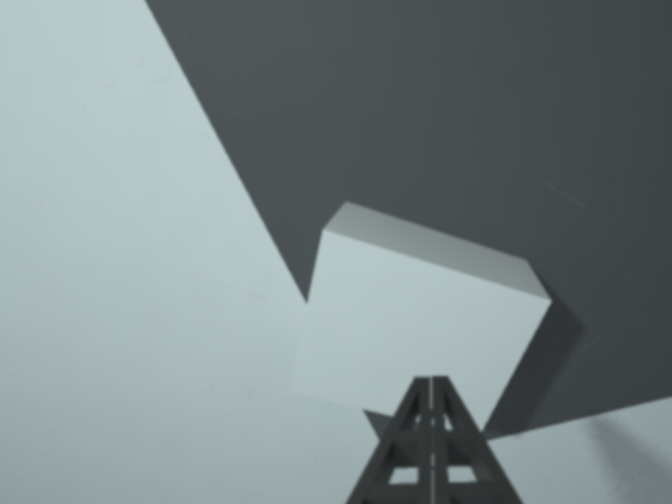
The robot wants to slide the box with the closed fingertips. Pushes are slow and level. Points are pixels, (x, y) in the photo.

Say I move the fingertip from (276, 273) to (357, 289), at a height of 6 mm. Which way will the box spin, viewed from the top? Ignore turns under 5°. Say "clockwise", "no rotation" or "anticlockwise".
no rotation
